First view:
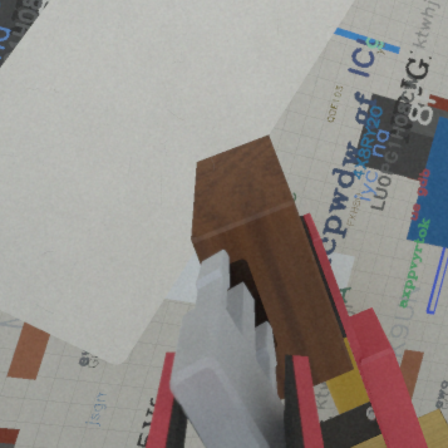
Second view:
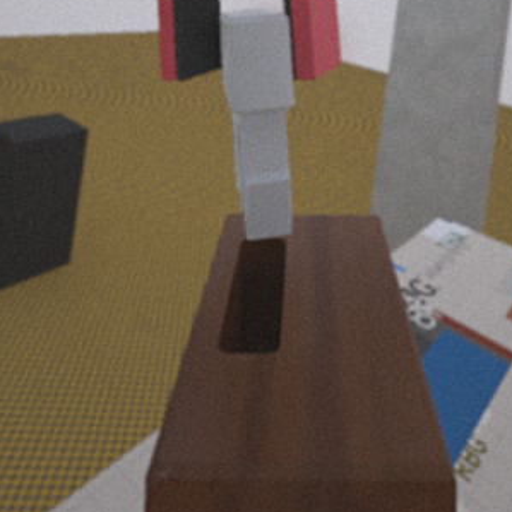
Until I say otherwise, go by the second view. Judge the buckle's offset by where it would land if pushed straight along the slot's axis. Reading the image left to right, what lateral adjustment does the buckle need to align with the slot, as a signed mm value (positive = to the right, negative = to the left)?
-0.7 mm
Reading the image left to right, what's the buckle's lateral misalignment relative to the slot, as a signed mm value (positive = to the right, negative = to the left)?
+0.7 mm
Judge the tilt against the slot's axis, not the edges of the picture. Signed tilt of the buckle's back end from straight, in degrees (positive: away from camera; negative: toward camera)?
+3°
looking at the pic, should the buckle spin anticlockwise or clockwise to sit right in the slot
clockwise
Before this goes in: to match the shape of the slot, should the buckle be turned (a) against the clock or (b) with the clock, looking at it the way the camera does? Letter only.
b
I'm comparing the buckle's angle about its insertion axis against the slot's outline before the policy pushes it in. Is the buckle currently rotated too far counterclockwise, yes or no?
Yes.
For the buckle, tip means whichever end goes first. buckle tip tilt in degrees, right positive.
4
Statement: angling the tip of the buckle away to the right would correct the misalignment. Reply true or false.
false
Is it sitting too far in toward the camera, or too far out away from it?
Too far out away from it
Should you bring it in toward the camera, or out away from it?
In toward the camera
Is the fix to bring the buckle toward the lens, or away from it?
Toward the lens, 11.2 mm.
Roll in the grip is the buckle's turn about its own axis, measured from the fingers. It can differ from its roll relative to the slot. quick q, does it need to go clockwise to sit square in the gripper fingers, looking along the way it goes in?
yes
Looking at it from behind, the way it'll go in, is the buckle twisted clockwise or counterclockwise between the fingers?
counterclockwise
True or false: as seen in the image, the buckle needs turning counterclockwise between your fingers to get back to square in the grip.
False
